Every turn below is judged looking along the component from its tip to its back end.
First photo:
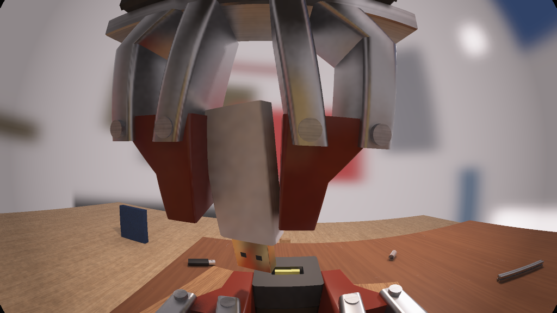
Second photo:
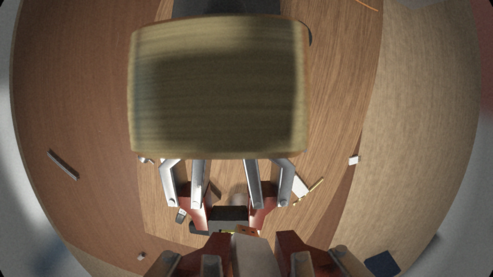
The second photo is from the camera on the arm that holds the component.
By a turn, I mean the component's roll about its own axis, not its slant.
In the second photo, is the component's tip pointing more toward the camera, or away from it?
away
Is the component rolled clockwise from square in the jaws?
no
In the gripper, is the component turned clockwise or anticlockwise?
anticlockwise
